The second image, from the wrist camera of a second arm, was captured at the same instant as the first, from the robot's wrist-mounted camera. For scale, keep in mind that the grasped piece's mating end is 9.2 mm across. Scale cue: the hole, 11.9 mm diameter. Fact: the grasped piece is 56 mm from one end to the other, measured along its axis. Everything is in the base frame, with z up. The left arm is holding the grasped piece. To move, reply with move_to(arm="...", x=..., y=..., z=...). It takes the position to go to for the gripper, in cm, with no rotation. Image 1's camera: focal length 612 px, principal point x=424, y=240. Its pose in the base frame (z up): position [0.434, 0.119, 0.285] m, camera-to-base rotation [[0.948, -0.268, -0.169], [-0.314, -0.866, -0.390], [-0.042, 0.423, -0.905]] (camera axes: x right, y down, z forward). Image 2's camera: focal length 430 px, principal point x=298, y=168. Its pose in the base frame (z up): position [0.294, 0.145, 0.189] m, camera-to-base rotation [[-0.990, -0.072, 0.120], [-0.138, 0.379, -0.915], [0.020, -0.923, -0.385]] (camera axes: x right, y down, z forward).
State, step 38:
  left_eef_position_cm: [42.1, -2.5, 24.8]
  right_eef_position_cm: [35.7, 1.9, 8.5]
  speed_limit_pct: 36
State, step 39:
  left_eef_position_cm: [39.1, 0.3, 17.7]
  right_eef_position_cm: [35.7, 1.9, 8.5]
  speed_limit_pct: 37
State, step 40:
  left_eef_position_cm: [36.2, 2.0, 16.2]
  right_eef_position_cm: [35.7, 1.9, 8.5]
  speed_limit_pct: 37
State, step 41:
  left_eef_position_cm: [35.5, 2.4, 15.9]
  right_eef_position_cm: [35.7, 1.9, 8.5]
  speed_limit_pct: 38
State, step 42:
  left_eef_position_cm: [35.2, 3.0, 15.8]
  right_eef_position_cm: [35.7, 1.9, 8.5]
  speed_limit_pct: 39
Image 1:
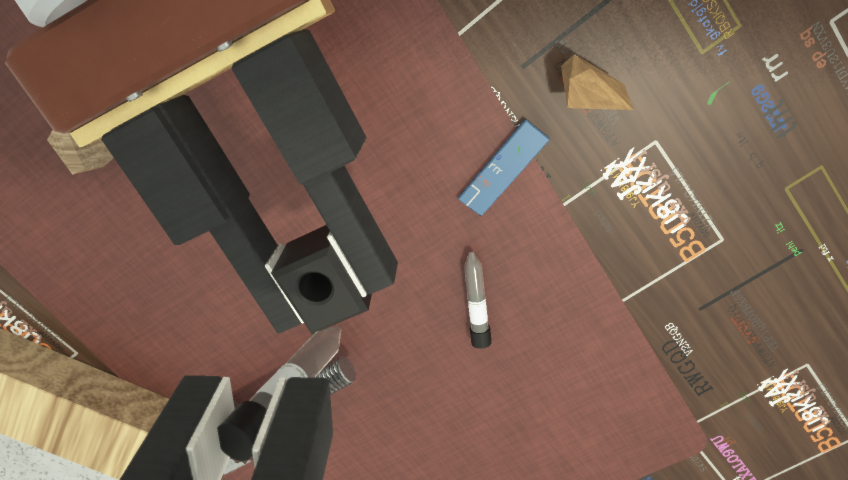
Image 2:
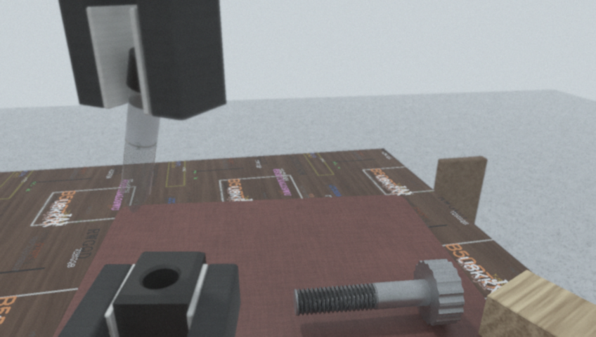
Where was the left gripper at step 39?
[39.1, 0.3, 17.7]

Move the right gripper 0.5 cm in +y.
move_to(arm="right", x=35.7, y=2.4, z=8.5)

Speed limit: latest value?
39%
